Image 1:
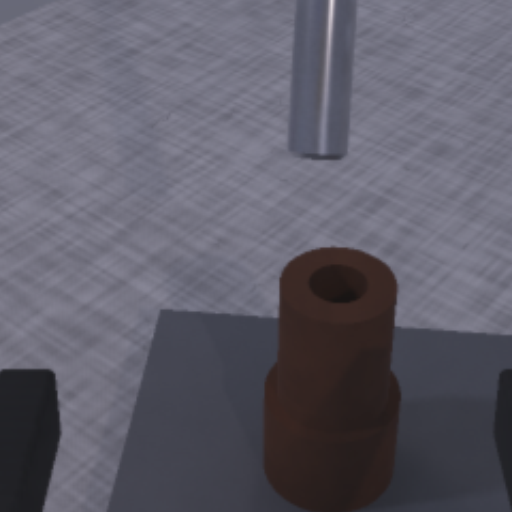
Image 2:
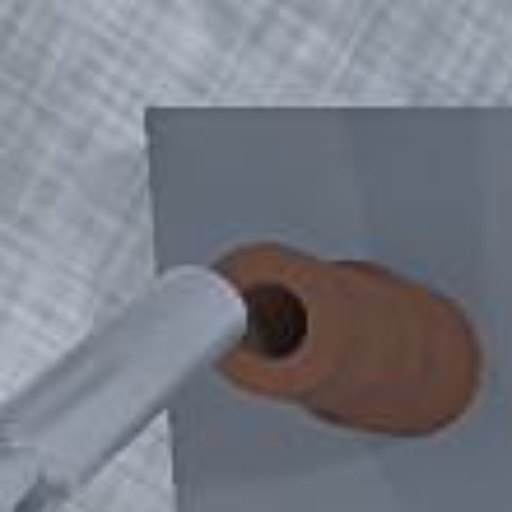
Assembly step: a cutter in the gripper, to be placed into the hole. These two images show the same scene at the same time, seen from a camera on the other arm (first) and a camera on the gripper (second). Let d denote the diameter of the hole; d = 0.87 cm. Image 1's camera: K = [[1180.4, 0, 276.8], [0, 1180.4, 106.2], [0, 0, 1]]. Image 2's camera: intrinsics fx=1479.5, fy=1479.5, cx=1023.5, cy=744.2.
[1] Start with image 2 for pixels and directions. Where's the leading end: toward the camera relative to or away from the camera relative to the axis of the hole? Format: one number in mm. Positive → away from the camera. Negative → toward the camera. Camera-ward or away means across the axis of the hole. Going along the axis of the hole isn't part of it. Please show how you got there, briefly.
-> Image 2: leading end at [206, 304], hole at [269, 320]
Image 1: leading end at [316, 158], hole at [338, 283]
Let g be the gap along the axis, d the offset away from image 2's camera, and s the offset downward in image 2
s ≈ 0.2 mm
In image 2 it looks 5.7 mm out along the axis: 0.46 g + 0.89 d = 5.7
In image 1 it looks 16.9 mm out along the axis: 0.77 g - 0.18 d + 0.61 s = 16.9
Solving: g = 20.8 mm, d = -4.3 mm
Final answer: -4.3
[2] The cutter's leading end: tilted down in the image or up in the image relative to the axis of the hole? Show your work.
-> Leading end at [206, 304]
30 mm back along its center line: [49, 438]
If it were straight, that would be at [1, 245]
The difference has a component of 175.7 px down in the image
At about 12.24 px/mm, that's 175.7 / 12.24 = 14.4 mm
Its tail end leans asin(14.4 / 30) = 29° that way, so its leading end points up in the image
Final answer: up
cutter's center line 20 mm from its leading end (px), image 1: [325, 13]
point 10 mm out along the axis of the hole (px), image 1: [341, 228]
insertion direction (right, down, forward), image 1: [-0.02, 0.85, 0.52]
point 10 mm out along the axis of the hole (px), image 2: [222, 307]
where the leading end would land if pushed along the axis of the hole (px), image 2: [306, 333]
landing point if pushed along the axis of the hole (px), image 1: [311, 275]
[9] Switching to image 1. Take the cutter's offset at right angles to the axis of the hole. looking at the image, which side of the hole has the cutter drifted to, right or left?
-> left
